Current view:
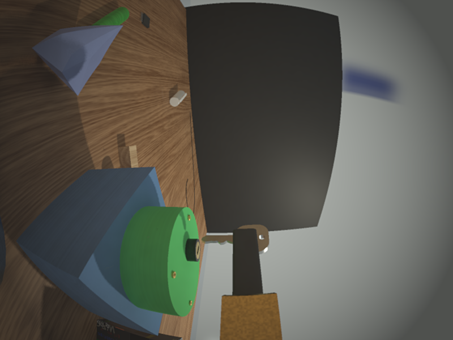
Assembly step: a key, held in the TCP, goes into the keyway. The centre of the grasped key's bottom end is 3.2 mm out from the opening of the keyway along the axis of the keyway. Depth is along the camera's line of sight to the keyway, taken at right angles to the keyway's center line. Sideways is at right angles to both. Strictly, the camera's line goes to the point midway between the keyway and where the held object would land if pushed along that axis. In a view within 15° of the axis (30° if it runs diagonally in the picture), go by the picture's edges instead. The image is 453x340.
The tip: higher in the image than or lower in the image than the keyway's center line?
higher
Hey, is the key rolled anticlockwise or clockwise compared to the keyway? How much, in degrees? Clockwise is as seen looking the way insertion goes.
Hard to tell from this view: probably between 18° clockwise and 31° anticlockwise. I'd look again from closer, or from another side.
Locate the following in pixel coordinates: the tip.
(202, 240)
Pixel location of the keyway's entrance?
(197, 250)
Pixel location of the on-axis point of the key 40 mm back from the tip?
(257, 238)
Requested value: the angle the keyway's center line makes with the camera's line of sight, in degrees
78°
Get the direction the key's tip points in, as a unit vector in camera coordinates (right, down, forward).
[-0.98, 0.09, 0.17]
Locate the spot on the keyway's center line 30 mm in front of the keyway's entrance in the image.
(238, 250)
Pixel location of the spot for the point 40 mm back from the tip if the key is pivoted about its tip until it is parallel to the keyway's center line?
(256, 239)
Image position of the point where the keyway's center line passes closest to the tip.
(202, 250)
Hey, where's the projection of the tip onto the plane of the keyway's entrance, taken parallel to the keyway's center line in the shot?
(197, 239)
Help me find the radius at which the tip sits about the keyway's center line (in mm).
8 mm
